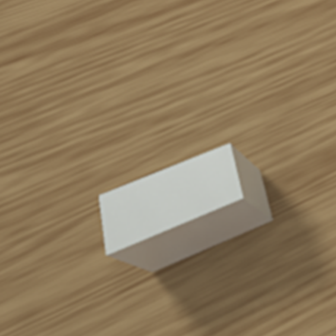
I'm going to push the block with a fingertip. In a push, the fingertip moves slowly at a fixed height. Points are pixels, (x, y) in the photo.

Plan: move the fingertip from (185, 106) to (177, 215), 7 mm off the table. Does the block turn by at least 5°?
Yes.

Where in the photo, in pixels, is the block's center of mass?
(190, 208)

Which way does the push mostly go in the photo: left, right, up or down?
down
